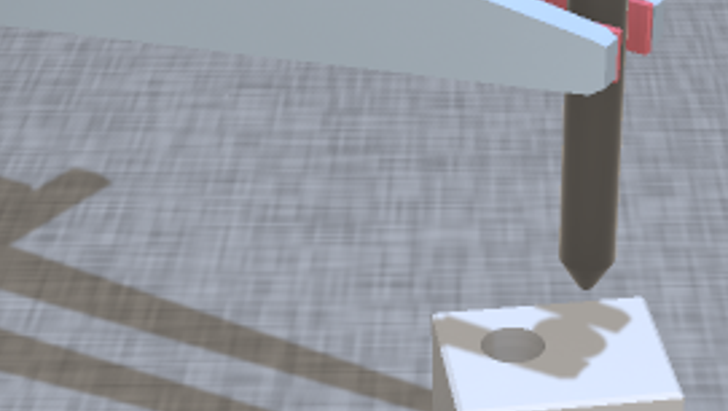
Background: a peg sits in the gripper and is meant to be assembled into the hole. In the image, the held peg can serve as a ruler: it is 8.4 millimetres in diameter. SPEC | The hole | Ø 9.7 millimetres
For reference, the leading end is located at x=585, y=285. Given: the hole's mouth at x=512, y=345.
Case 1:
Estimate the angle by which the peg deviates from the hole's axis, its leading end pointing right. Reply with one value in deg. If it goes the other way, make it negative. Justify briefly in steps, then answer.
Leading end at x=585, y=285
30 mm back along its center line: x=593, y=105
If it were straight, that would be at x=593, y=105
The difference has a component of 0.0 px right
At about 7.12 px/mm, that's 0.0 / 7.12 = 0.0 mm
Its rear end leans asin(0.0 / 30) = 0° that way
Final answer: 0
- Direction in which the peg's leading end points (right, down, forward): [-0.04, 0.84, 0.54]
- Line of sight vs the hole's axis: 56°
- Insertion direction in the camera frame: [-0.04, 0.84, 0.54]
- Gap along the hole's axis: 10.8 mm
